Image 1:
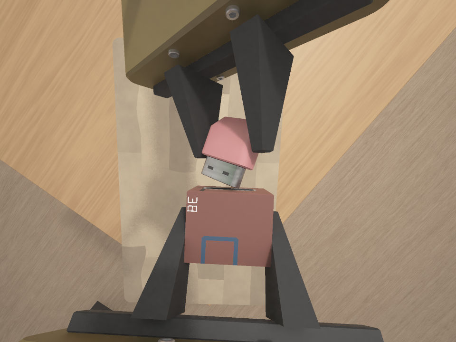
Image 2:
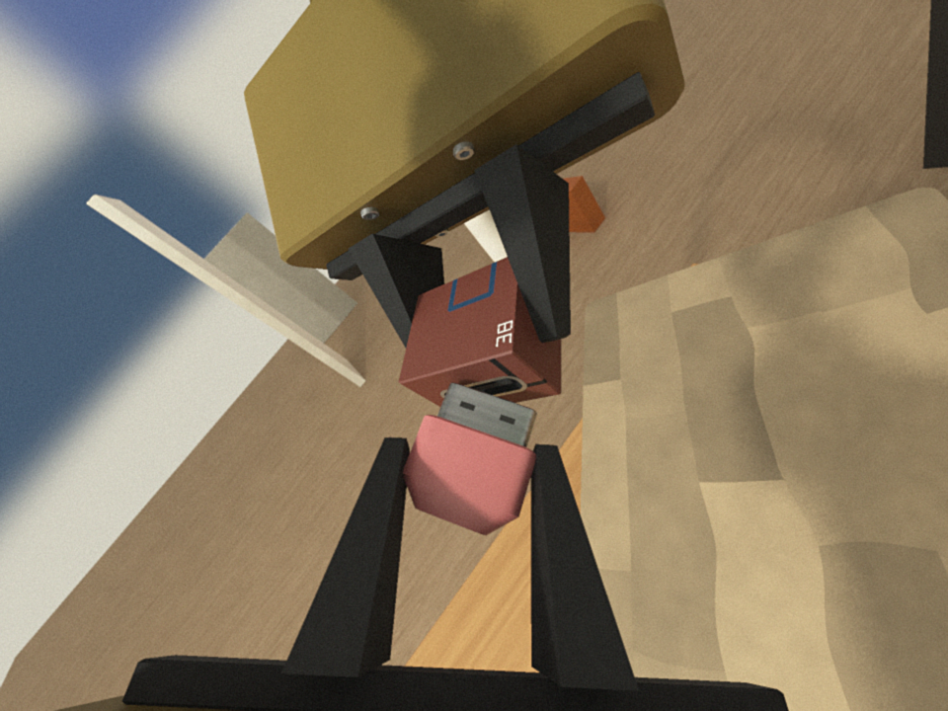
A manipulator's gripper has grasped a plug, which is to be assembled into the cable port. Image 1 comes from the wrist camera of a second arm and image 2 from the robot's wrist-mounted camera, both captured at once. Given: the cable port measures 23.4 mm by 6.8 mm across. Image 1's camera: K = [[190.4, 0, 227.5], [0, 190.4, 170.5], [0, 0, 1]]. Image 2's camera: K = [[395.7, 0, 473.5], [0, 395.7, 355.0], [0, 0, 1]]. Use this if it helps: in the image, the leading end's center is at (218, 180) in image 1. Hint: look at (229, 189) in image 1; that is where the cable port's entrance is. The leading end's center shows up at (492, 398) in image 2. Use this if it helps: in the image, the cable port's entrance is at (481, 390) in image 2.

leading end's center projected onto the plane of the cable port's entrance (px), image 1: (218, 188)
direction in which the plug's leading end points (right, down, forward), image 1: [-0.33, 0.94, 0.02]
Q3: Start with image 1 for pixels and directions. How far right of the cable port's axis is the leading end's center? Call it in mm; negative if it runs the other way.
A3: -5.3
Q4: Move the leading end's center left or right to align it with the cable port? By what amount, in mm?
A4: 5.3 mm right
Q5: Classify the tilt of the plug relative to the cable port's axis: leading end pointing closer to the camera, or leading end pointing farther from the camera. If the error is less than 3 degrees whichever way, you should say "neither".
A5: neither
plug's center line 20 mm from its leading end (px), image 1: (232, 140)
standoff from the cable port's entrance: 4.0 mm
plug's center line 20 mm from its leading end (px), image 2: (465, 477)
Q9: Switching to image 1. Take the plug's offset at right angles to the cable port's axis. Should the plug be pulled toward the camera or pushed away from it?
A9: pushed
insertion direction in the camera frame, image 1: [-0.04, 1.00, 0.02]
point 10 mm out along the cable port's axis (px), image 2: (477, 426)
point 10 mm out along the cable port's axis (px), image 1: (230, 168)
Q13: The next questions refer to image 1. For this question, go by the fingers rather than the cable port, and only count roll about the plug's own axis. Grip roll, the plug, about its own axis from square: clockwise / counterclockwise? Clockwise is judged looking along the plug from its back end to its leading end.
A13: counterclockwise
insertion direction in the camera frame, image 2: [0.11, -0.86, 0.51]
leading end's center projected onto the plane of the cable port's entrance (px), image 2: (494, 384)
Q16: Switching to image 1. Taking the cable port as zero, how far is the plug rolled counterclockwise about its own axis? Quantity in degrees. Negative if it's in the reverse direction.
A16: -38
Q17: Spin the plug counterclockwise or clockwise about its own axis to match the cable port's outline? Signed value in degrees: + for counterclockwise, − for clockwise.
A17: 38
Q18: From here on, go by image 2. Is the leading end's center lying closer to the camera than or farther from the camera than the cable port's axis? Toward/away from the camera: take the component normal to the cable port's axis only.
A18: closer
